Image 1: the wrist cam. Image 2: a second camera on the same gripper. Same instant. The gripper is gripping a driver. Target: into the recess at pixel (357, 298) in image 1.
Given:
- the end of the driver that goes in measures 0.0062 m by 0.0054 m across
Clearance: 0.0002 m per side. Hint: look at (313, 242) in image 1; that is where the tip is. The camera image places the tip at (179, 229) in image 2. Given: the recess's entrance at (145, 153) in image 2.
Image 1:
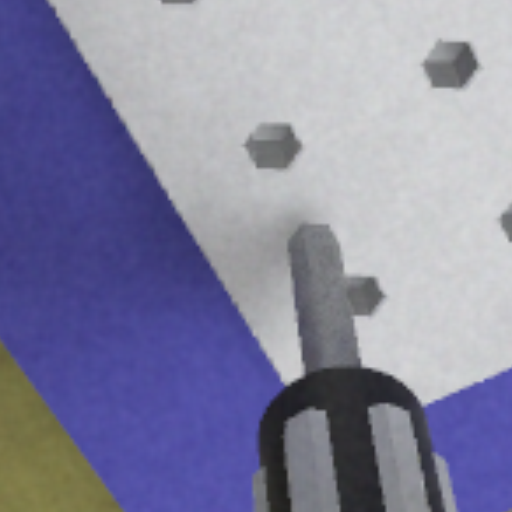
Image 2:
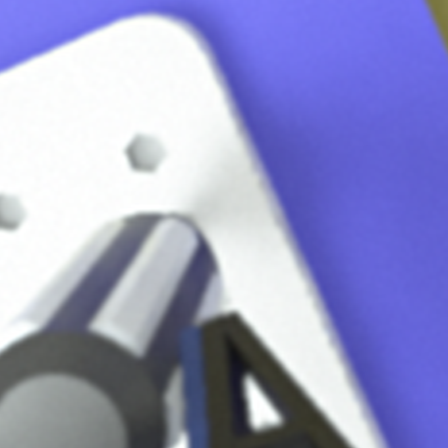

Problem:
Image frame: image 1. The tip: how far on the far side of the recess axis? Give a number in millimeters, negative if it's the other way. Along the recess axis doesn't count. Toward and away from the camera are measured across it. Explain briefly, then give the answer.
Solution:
Tip at (313, 242), recess at (357, 298)
Gap along the axis ≈ 3.7 mm
Pushed straight in, it lands at (310, 225)
Its miss has a component of 78.9 px toward the camera
Scale that way ≈ 7.09 px/mm
Offset = 78.9 / 7.09 = 11.1 mm
Final answer: -11.1
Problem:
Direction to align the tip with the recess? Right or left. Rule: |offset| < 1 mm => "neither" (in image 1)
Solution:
Right
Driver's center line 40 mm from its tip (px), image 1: (344, 447)
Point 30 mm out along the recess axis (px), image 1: (384, 445)
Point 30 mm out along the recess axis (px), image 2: (119, 180)
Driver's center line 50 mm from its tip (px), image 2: (139, 300)
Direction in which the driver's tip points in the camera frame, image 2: [0.12, -0.08, 0.99]
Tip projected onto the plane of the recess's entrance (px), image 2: (182, 225)
